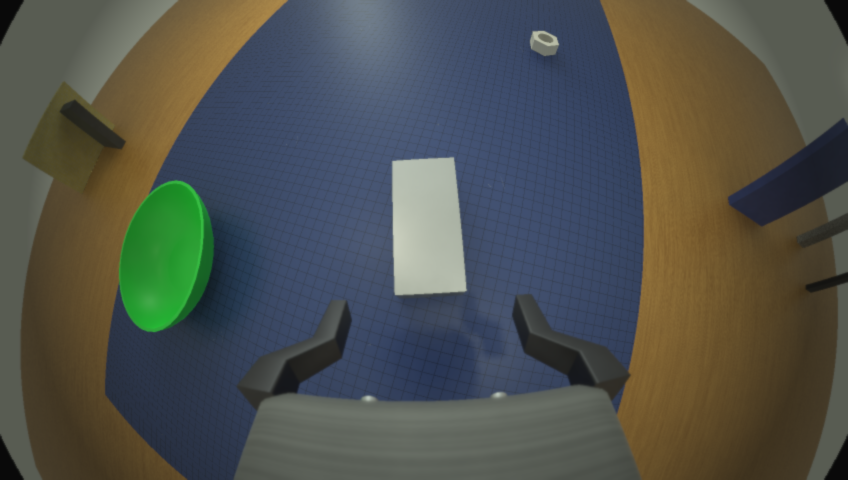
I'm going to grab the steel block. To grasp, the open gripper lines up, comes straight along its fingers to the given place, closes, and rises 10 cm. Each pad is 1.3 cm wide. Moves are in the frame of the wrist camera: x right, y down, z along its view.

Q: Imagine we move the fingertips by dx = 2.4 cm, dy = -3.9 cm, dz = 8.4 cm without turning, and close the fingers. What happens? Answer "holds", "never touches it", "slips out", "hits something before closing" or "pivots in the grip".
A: hits something before closing

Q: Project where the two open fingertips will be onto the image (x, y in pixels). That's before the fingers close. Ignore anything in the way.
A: [410, 231] and [511, 228]

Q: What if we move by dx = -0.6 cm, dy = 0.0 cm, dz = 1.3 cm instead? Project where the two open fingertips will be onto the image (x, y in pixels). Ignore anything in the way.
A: [345, 303] and [495, 300]

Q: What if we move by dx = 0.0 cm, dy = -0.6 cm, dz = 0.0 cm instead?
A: [349, 297] and [514, 292]
